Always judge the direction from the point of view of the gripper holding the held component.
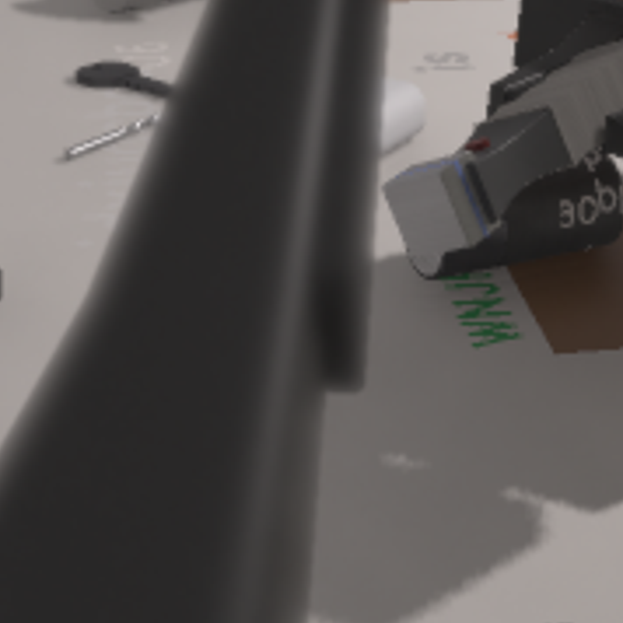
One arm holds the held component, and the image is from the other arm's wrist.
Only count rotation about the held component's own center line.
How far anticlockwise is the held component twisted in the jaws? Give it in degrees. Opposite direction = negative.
-28
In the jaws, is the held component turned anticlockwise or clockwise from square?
clockwise
